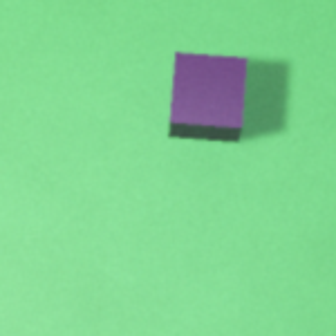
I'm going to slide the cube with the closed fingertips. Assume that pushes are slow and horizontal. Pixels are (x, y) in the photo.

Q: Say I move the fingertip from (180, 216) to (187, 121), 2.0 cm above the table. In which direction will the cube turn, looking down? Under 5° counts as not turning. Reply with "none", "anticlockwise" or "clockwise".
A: clockwise
